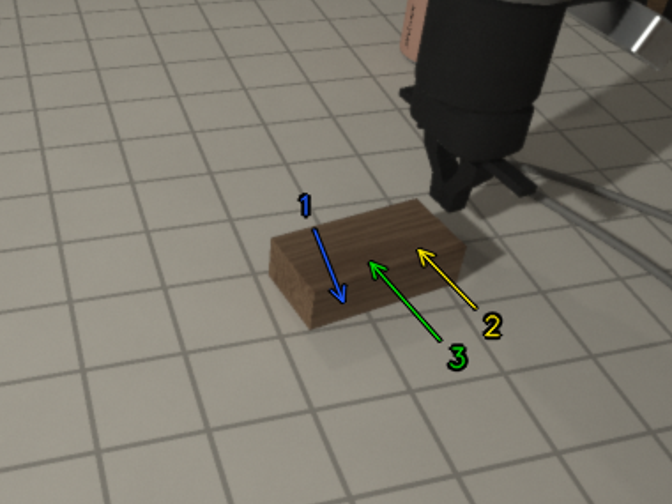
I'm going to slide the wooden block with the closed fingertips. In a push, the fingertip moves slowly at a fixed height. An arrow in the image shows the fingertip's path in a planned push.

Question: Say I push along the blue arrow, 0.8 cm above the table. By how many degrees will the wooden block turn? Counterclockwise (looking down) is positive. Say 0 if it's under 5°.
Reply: 49
